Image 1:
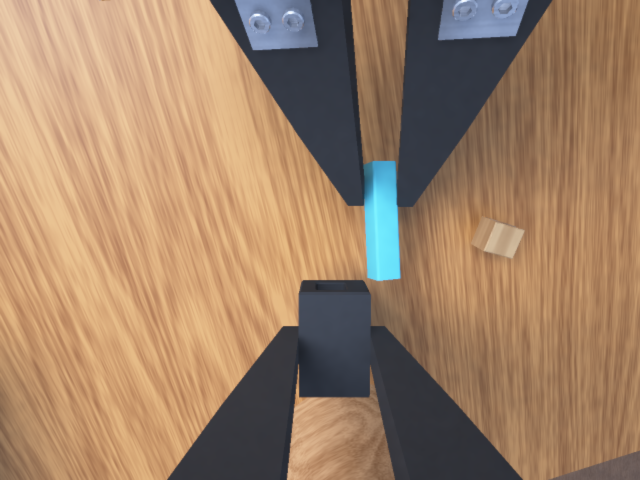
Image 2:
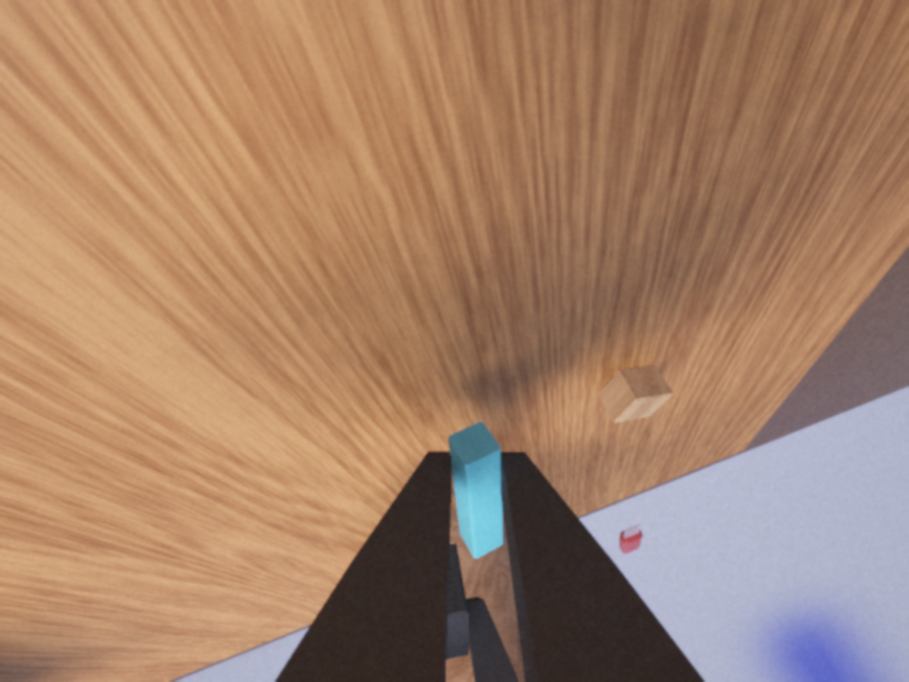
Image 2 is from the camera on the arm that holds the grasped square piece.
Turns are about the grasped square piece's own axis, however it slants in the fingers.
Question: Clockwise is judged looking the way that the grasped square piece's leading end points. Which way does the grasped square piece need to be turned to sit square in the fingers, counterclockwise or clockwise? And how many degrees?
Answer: 28° clockwise

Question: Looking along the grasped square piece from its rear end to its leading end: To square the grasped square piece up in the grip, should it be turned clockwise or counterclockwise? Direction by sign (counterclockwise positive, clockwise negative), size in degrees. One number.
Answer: -28

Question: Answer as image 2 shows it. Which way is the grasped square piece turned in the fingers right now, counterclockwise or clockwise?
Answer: Counterclockwise

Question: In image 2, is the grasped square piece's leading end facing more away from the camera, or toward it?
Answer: Away

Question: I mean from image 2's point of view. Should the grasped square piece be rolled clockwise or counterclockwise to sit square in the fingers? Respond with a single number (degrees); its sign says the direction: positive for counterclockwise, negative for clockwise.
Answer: -28
